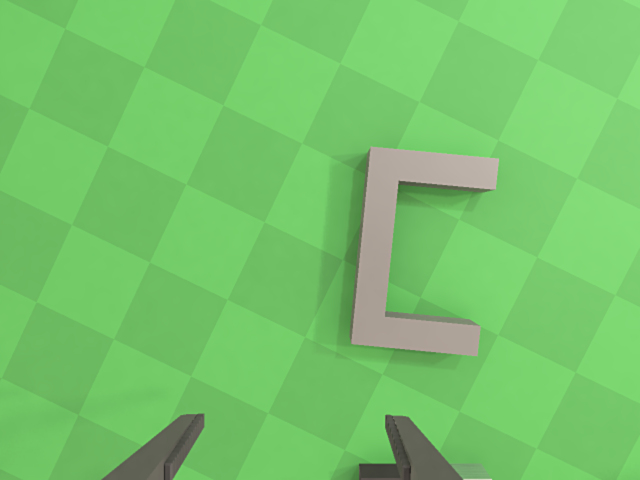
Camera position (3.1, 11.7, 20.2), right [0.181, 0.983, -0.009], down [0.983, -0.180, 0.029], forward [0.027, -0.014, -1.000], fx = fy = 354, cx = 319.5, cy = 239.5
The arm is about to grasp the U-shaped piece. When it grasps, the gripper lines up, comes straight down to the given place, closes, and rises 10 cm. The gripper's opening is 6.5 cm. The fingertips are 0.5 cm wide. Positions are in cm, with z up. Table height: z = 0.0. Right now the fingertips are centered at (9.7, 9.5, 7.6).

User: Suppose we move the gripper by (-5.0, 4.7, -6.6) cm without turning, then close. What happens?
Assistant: It's held firmly, and lifts cleanly.
